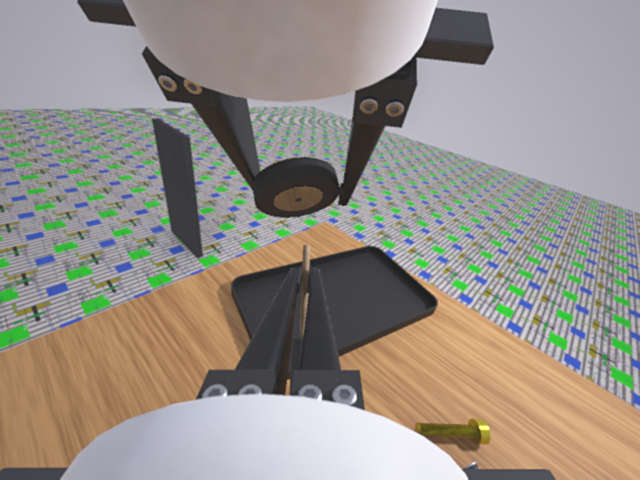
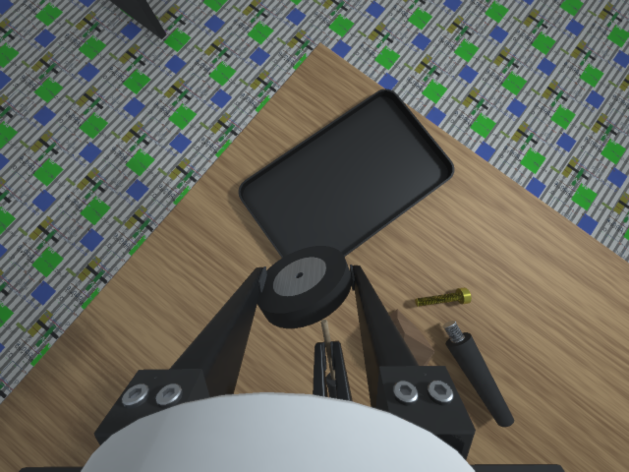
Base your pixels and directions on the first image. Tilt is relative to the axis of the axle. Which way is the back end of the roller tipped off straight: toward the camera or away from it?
The back end is tipped toward the camera.
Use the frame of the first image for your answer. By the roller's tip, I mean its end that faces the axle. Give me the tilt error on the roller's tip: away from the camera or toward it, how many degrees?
Away from the camera, 3.0°
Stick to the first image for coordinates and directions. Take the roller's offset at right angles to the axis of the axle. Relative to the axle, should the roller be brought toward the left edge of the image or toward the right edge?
It should be brought toward the right edge.
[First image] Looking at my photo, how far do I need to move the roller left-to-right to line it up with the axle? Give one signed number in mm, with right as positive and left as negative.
+5.5 mm
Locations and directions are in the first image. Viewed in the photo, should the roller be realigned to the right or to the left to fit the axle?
Right
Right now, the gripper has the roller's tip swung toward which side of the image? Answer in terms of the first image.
Right
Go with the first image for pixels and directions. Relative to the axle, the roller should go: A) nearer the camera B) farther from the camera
B
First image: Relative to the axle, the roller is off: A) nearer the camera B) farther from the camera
A
